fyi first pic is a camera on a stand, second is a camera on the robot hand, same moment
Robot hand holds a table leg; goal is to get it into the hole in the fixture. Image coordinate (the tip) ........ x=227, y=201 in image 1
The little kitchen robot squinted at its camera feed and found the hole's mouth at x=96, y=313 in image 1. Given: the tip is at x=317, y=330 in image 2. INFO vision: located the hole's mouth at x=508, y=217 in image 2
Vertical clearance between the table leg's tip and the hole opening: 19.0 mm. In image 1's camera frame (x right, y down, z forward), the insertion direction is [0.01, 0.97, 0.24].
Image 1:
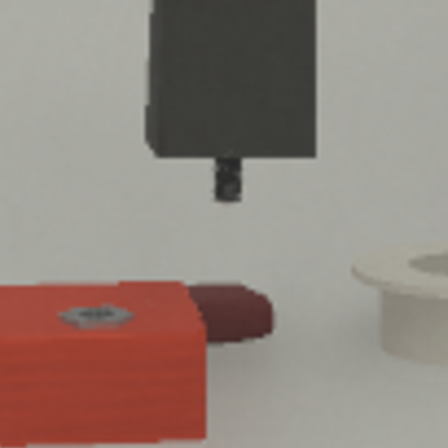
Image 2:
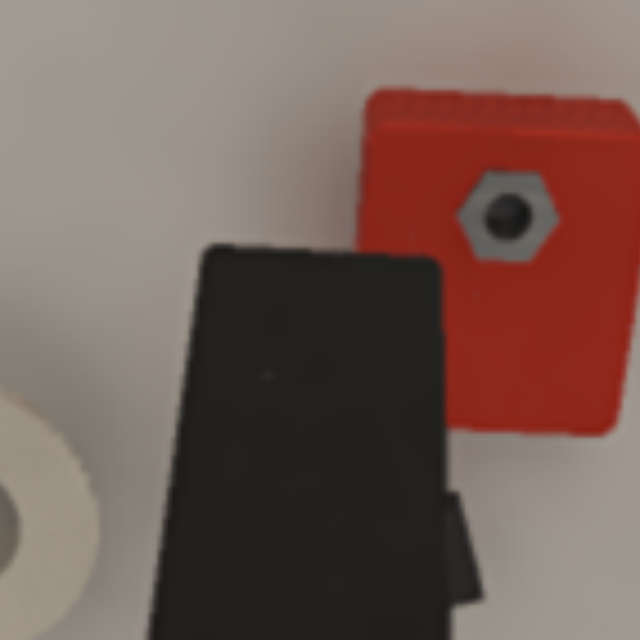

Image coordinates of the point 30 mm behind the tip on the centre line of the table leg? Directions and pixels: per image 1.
x=230, y=44
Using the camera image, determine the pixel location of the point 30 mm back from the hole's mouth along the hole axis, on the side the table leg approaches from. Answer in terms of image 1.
x=93, y=156
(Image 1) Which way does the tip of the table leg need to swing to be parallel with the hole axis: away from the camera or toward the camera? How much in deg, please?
away, 2°
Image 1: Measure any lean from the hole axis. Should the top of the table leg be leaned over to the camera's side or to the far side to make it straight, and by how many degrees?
To the camera's side, 2 degrees.
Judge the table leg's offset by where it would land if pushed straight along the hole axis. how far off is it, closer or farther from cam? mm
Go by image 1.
farther, 12.9 mm
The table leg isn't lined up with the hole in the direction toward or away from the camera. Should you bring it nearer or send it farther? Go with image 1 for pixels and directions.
Nearer
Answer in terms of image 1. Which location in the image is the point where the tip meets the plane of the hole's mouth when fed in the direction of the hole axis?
x=227, y=297
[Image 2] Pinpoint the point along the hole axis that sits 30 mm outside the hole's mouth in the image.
x=534, y=291
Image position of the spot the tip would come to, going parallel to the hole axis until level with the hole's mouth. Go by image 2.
x=316, y=281
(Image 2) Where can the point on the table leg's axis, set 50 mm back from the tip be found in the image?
x=307, y=516
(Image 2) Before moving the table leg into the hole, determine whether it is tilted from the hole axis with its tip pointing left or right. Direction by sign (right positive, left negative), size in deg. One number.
2
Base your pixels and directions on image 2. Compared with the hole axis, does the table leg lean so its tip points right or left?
right
